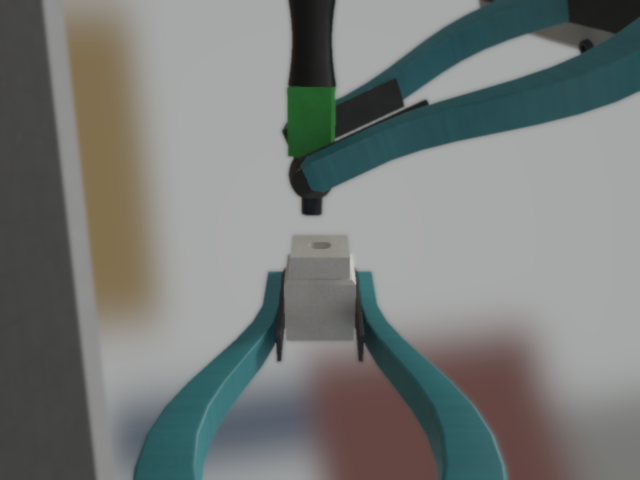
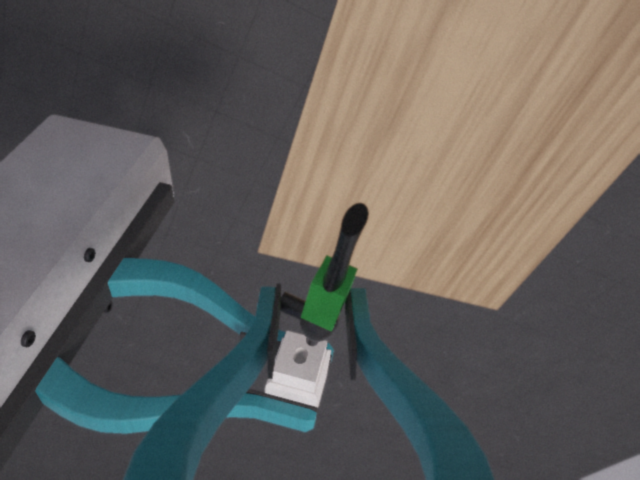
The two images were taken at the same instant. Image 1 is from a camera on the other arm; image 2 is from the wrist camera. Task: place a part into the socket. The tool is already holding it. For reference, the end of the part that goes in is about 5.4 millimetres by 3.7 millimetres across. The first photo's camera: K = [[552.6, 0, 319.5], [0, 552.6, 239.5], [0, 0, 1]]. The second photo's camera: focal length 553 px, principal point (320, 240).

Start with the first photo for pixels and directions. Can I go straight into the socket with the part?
Not yet. Tilt the part's tail end 6.4° nearer to the camera, pivoting on its tip. Turn it 7.5° anticlockwise, as seen from its tail end. Shift the part 2 mm to the right and 3 mm nearer to the camera. Then push it straight in.
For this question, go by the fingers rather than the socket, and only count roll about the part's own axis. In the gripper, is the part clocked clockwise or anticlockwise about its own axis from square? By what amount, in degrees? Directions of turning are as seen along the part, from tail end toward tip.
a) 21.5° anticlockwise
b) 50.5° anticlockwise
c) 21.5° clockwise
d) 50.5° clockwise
c
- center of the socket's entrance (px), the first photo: (320, 245)
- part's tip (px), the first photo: (311, 213)
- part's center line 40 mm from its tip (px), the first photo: (311, 41)
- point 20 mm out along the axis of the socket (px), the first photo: (320, 168)
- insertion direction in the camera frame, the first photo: [0.00, 0.90, 0.44]
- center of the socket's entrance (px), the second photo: (300, 355)
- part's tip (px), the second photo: (313, 338)
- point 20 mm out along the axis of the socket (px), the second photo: (305, 316)
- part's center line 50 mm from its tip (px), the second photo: (354, 221)
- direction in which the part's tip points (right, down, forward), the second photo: [-0.19, 0.65, 0.74]
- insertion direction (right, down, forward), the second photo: [-0.08, 0.68, 0.73]
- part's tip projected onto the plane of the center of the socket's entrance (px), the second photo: (311, 352)
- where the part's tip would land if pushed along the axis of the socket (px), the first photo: (312, 240)
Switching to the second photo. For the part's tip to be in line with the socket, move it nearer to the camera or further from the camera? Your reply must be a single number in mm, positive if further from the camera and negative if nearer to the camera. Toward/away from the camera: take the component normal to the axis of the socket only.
-2
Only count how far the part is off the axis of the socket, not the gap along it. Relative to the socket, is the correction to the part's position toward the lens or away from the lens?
Toward the lens
